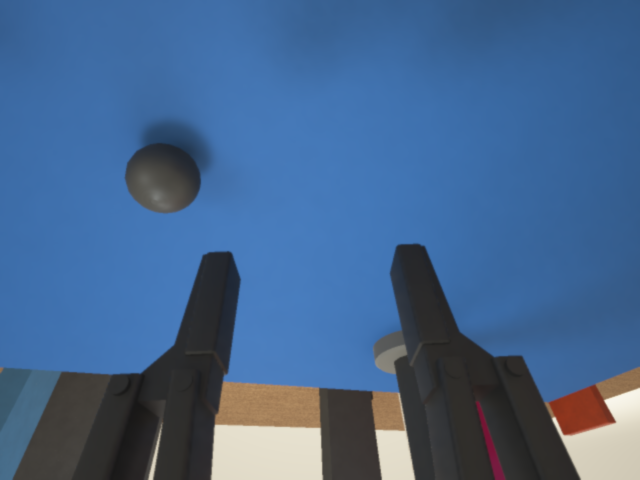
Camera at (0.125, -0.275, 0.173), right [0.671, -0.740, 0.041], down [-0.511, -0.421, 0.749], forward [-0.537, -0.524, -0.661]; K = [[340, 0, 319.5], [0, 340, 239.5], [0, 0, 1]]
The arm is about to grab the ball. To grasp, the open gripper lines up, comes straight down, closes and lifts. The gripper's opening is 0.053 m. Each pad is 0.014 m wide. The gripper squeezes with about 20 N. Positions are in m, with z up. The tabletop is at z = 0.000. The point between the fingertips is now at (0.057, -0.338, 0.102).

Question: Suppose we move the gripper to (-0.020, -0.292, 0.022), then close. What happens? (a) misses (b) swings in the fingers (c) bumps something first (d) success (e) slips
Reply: d
